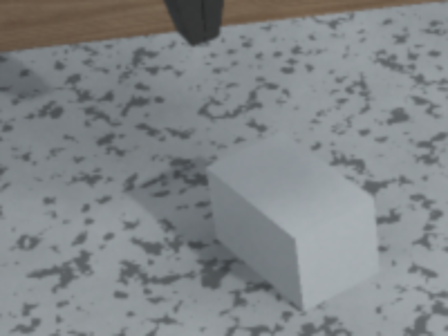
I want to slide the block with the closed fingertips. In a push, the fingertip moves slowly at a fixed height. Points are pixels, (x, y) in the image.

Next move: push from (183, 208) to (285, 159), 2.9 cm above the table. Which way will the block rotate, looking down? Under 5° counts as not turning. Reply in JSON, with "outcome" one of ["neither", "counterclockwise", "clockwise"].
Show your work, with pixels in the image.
In the image, it goes mostly right.
The center of mass is at (292, 219). Projected to the push's height, it's at (290, 199).
The push's line passes above the center of mass.
Pushing right, above the center of mass, turns it clockwise.
Answer: {"outcome": "clockwise"}
